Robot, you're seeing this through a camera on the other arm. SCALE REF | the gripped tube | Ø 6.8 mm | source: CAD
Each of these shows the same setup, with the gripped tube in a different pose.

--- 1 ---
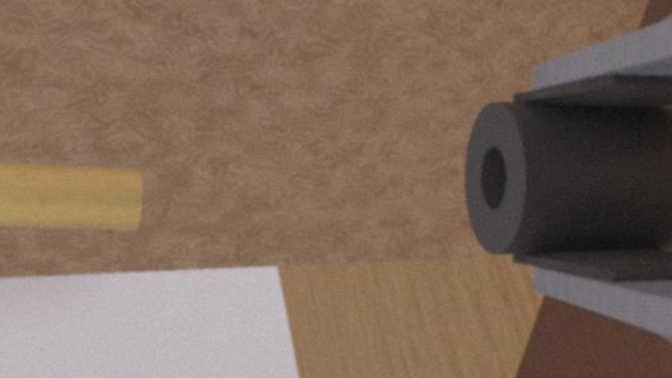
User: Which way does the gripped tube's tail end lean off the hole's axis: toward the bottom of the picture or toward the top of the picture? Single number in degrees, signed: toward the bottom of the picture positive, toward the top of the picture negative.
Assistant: -3
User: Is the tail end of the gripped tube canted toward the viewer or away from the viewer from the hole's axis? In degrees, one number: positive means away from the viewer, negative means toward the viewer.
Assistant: -1
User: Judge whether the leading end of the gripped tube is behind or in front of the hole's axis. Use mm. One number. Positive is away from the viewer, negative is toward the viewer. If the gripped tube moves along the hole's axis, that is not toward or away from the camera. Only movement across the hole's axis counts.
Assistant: 2.5
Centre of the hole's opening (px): (493, 178)

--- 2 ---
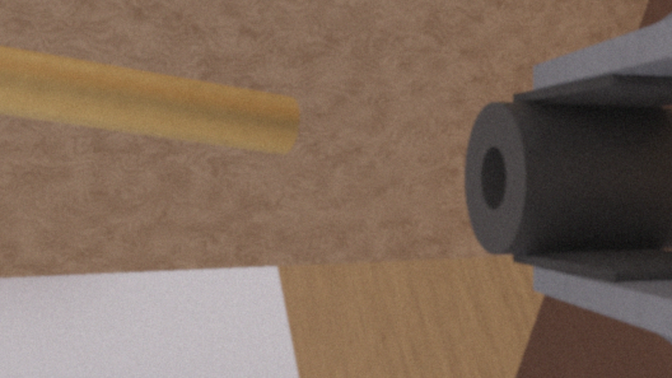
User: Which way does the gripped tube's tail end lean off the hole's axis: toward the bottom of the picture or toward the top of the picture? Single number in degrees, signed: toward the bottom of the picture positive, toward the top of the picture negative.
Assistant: -7
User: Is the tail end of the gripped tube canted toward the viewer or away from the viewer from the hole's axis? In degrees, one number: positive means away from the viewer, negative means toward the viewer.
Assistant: -9
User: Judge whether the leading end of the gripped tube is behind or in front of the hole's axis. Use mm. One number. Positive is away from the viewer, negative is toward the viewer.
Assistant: -1.8
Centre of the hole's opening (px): (493, 178)

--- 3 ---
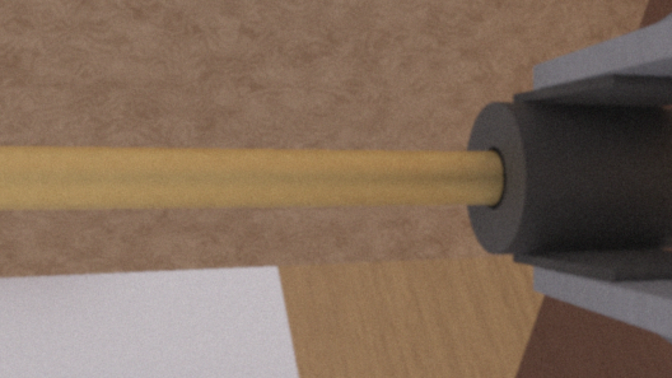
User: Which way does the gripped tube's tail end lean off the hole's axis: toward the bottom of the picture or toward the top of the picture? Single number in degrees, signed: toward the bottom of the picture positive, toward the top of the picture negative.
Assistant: 0
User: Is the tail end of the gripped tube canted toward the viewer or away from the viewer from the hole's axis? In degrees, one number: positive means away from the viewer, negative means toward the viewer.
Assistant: 0
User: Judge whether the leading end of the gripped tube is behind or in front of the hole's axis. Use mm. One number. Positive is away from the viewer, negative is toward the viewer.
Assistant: 0.0
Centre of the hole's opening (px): (493, 178)

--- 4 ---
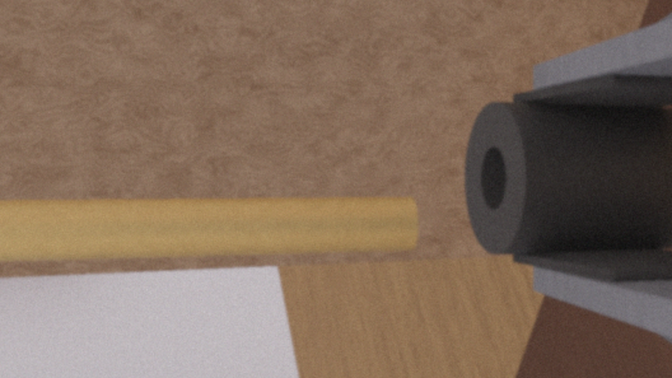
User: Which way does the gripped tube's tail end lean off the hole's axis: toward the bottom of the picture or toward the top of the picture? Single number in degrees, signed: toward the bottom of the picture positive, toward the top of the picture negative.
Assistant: 0
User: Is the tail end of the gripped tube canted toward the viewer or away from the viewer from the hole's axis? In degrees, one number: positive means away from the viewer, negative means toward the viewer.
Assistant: 5
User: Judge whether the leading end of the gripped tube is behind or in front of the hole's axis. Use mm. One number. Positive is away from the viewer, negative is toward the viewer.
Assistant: 2.9
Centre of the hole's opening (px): (493, 178)

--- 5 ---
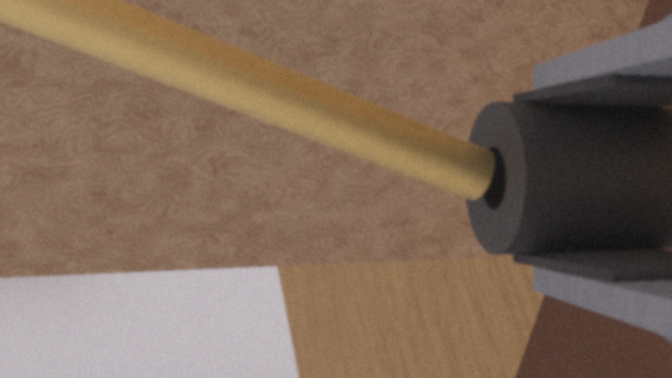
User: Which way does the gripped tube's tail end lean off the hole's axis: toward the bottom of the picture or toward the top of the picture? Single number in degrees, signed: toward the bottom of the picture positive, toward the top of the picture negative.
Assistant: -19
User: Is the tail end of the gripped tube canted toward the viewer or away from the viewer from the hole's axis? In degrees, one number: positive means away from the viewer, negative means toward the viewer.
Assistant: -5
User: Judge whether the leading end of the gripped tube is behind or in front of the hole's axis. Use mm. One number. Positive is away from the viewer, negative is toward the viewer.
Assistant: 1.4
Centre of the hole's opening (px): (493, 178)

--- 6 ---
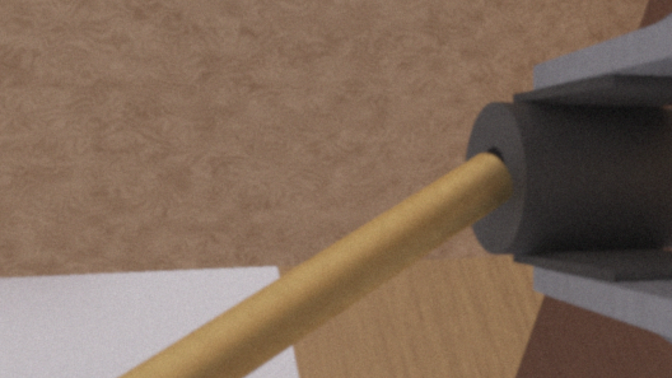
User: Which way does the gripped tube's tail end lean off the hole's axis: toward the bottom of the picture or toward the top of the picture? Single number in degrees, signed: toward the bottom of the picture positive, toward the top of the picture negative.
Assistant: 25
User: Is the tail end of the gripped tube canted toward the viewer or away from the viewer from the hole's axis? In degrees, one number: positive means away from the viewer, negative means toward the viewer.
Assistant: -20
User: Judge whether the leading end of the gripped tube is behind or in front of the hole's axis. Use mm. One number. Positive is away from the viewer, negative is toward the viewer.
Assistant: -4.2
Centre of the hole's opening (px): (493, 178)

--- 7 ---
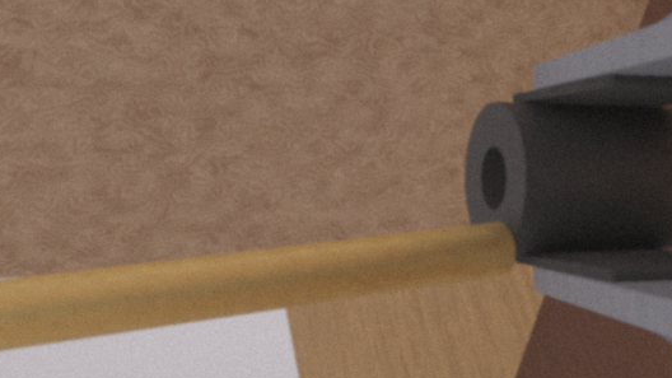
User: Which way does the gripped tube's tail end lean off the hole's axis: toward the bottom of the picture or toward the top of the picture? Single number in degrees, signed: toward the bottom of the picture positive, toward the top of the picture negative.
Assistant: 5
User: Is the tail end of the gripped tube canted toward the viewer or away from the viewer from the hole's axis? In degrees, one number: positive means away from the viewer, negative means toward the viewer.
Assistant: -10
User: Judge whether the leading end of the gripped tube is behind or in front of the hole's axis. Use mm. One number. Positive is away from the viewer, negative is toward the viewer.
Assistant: -3.6
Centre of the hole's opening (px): (493, 178)

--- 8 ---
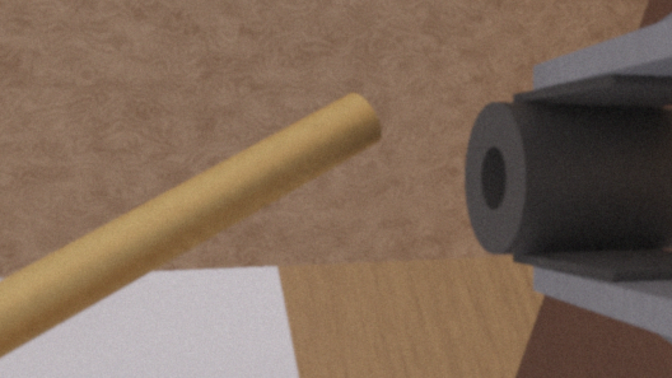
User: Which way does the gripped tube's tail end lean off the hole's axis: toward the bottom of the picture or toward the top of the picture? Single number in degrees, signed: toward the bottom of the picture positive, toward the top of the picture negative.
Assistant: 28
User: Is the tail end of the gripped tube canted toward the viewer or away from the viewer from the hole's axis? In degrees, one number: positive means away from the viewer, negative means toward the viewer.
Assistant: -10
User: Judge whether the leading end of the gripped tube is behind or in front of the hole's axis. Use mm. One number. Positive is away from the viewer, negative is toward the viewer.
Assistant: 0.0
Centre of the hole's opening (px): (493, 178)
